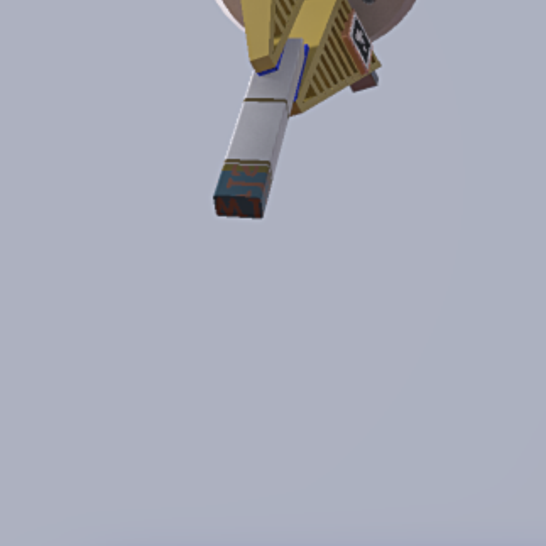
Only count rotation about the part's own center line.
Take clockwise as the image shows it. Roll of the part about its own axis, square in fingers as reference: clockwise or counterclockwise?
Clockwise
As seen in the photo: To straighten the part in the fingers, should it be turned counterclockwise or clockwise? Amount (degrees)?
Counterclockwise, 21 degrees
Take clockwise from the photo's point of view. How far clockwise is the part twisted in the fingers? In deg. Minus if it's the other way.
21
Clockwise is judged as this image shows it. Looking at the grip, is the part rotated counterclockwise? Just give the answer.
No
